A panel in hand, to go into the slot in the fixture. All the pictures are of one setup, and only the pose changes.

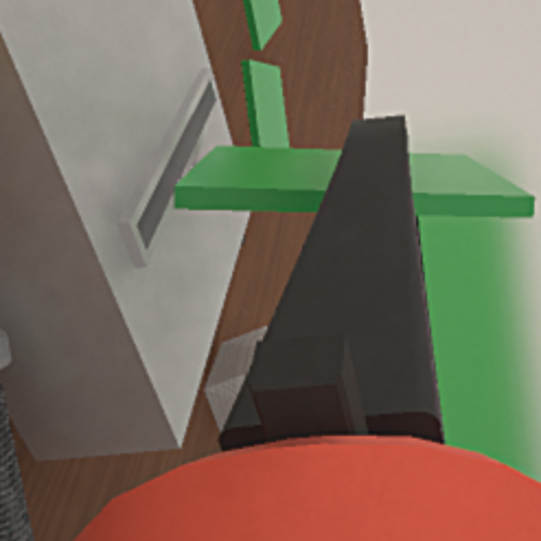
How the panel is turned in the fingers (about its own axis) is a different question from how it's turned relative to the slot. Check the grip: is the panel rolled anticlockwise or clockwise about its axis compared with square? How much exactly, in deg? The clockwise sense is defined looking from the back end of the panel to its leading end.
23.4° clockwise

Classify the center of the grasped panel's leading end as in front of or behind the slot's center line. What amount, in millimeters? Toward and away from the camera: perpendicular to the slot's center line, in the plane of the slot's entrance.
9.3 mm in front

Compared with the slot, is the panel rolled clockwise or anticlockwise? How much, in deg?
23.2° clockwise
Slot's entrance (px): (183, 151)
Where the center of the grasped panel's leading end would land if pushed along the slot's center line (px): (171, 174)
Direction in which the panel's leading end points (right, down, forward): [-0.99, -0.03, -0.15]
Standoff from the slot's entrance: 6.2 mm

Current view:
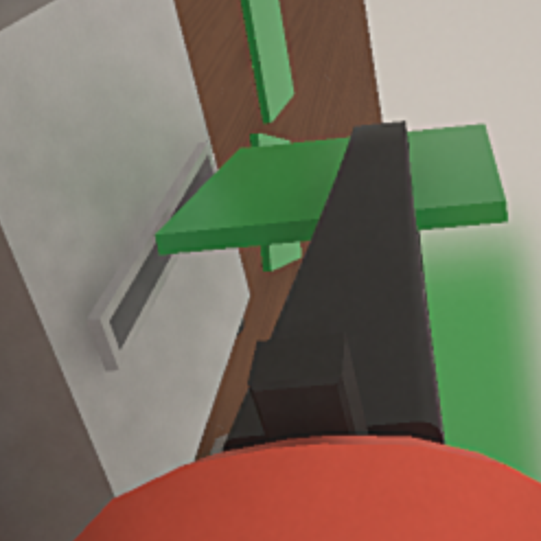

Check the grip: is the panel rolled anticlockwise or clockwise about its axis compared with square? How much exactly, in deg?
16.3° clockwise

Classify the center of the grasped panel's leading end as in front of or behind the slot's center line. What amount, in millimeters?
16.9 mm behind

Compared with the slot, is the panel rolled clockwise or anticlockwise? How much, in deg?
10.0° clockwise
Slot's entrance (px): (171, 234)
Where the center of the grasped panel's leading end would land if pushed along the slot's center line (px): (195, 193)
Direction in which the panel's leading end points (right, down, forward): [-0.99, 0.10, 0.06]
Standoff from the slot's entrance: 2.4 mm

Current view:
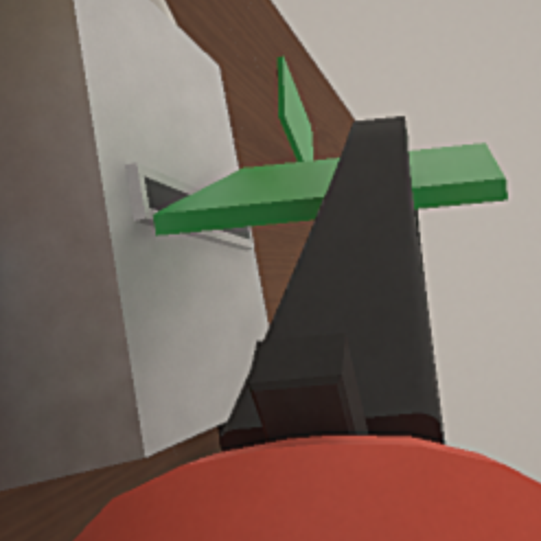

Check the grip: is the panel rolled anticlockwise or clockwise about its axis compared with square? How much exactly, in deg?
24.8° clockwise

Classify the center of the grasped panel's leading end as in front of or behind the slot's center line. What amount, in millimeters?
2.1 mm in front

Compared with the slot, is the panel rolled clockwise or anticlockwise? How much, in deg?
18.5° anticlockwise
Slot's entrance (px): (207, 213)
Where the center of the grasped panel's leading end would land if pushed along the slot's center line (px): (200, 197)
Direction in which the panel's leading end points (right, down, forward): [-0.99, 0.10, 0.05]
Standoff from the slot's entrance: 1.5 mm

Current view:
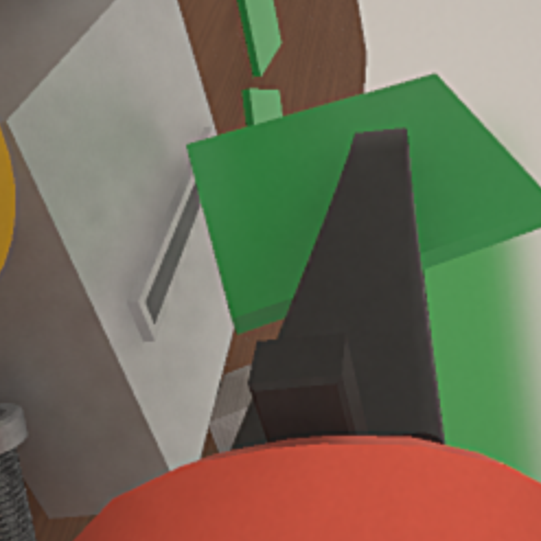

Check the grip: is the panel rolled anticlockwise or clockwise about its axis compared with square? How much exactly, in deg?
3.0° anticlockwise

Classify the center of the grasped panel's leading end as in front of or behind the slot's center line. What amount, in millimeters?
20.4 mm in front

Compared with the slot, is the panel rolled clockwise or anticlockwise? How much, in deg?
3.2° anticlockwise
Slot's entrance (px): (188, 217)
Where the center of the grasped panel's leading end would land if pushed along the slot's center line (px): (156, 231)
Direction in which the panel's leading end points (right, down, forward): [-0.93, 0.30, -0.23]
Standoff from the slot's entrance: 11.4 mm

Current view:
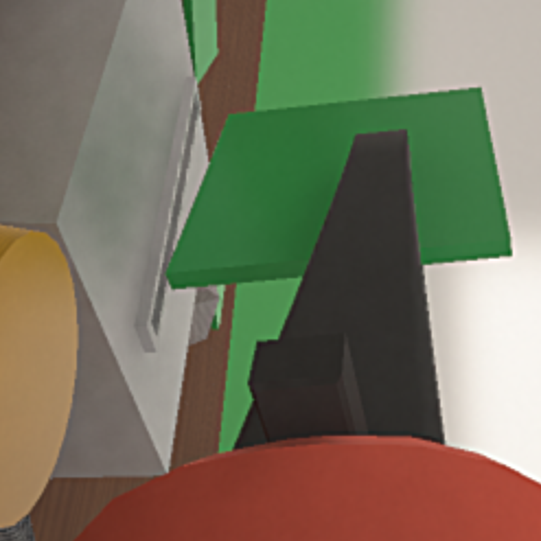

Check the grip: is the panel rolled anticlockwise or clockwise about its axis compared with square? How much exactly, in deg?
0.0°

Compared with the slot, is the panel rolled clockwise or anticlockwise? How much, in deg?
16.8° clockwise
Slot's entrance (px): (178, 200)
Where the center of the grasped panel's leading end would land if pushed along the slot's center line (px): (178, 188)
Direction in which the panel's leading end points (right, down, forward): [-0.99, 0.10, 0.05]
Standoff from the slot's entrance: 5.8 mm

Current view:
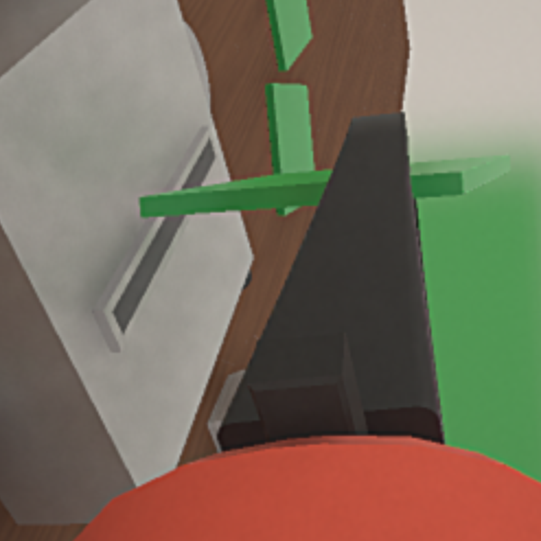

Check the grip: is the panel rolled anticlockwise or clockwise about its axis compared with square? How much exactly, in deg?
29.5° clockwise

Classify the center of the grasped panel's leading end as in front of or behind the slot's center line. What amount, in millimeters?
9.3 mm behind

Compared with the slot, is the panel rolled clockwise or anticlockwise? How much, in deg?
29.8° clockwise
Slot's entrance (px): (172, 221)
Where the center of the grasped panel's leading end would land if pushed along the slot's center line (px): (187, 194)
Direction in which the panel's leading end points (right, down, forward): [-0.96, 0.07, 0.26]
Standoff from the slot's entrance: 8.3 mm
